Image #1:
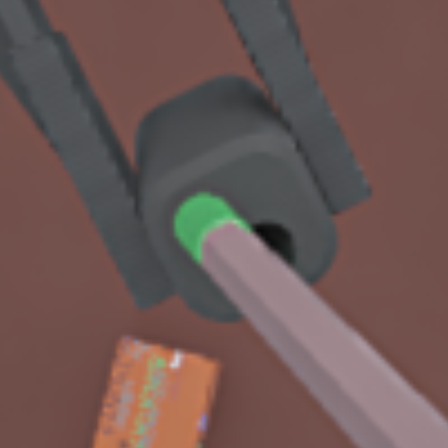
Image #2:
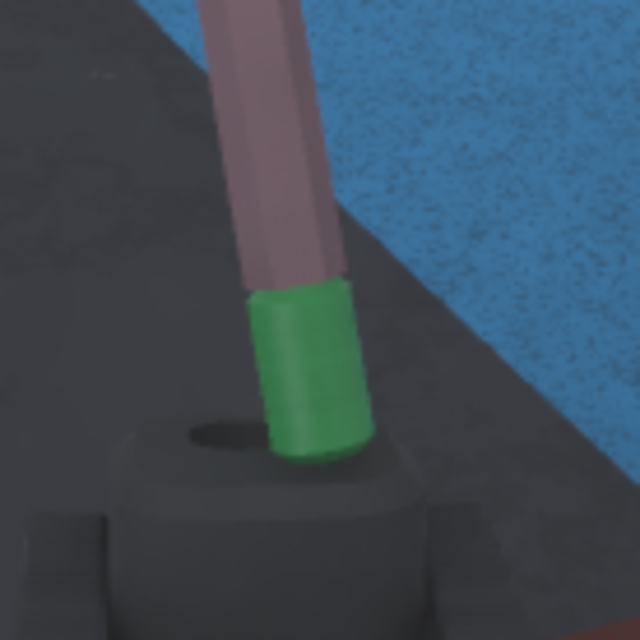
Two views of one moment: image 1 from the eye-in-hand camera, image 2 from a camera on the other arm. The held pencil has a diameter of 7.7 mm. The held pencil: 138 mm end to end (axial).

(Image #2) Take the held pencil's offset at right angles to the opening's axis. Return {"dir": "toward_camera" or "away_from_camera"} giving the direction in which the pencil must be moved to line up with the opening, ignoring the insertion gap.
{"dir": "away_from_camera"}

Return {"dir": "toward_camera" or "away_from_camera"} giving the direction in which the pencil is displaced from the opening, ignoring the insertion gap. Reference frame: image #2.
{"dir": "toward_camera"}

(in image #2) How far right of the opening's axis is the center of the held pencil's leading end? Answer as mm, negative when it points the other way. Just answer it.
7

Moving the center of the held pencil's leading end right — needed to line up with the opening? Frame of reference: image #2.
No

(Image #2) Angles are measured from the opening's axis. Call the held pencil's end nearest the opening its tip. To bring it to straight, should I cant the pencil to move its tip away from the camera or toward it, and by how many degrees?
Tip away from the camera, 3°

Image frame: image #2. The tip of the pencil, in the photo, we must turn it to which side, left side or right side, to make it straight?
left

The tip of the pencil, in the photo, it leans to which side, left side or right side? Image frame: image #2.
right

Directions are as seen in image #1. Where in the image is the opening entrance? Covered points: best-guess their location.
[266, 251]

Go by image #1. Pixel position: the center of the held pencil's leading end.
[201, 220]

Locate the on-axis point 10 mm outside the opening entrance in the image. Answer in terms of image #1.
[275, 274]

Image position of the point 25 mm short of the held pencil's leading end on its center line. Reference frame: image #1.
[252, 275]

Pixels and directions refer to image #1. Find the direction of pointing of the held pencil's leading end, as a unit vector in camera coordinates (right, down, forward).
[-0.28, -0.19, 0.94]

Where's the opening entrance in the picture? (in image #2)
[239, 435]

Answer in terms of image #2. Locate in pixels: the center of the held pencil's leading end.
[325, 452]

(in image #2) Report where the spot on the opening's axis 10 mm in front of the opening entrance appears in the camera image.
[240, 317]

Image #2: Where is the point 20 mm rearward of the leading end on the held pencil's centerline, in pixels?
[282, 201]

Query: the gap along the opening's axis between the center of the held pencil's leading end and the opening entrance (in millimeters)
1

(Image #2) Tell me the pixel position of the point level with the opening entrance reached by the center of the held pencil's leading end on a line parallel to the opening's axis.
[324, 463]

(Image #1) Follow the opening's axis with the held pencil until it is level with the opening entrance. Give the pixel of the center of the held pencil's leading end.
[200, 218]

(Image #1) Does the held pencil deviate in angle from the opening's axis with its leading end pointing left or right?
Left

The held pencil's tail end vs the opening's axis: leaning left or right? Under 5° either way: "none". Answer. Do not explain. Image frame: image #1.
Right
